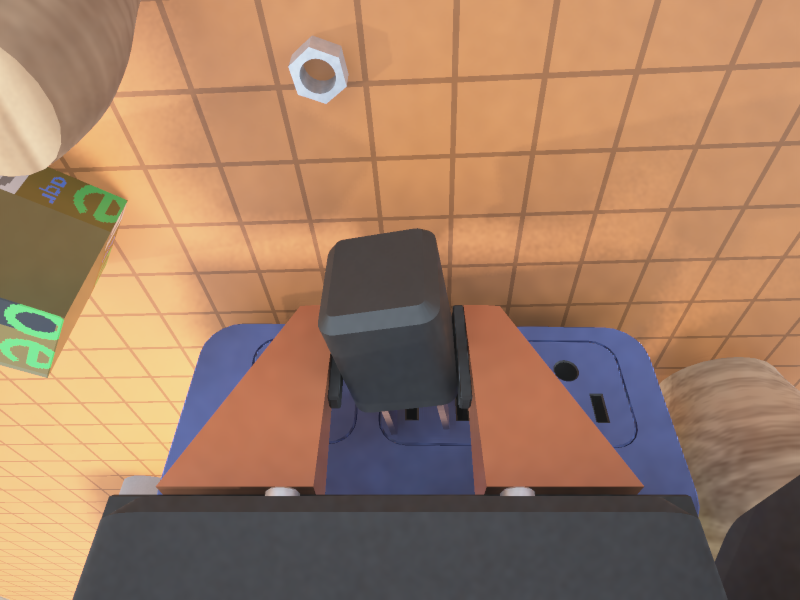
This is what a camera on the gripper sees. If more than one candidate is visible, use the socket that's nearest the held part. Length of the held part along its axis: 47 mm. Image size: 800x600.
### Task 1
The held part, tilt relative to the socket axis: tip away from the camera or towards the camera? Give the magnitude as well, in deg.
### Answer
Towards, 1.9 deg

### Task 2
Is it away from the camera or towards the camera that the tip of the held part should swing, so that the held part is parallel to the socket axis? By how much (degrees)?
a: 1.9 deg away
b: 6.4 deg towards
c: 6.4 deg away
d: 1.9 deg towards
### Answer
a

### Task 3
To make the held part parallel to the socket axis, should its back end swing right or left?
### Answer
Right

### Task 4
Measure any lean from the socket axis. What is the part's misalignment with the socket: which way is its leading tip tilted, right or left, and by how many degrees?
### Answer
Right, 11.8 degrees

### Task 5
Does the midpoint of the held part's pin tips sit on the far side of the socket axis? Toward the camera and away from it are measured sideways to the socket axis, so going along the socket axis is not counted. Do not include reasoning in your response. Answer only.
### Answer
No

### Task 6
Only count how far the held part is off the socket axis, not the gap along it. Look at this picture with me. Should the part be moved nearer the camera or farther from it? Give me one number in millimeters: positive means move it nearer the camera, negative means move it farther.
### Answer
-6 mm
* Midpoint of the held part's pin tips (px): (419, 403)
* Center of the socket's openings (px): (436, 388)
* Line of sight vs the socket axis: 31.2 deg
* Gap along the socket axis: 1 mm
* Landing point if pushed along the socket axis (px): (419, 405)
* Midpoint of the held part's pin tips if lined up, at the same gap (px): (436, 385)
